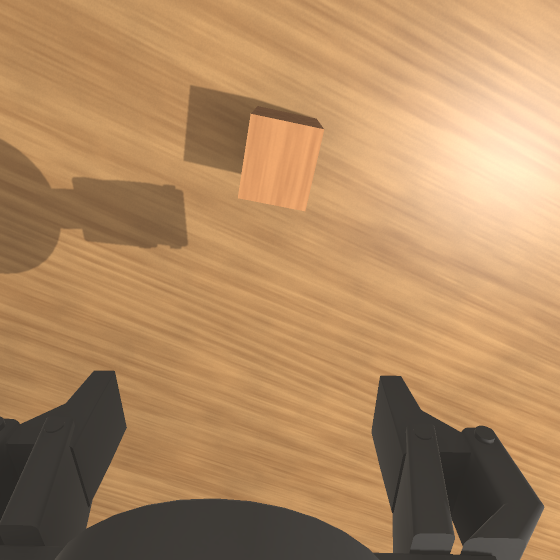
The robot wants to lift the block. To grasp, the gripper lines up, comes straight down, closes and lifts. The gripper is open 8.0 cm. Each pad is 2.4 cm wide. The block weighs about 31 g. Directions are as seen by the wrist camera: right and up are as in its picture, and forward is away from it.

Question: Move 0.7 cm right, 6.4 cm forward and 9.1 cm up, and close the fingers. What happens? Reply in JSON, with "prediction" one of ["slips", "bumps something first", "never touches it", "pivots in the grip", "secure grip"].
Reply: {"prediction": "secure grip"}

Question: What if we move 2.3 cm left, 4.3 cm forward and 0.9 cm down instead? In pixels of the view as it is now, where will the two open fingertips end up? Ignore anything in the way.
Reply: [105, 392] and [296, 395]

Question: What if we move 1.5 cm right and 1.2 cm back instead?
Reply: [159, 412] and [438, 417]

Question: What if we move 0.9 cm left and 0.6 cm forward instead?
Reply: [101, 395] and [344, 399]
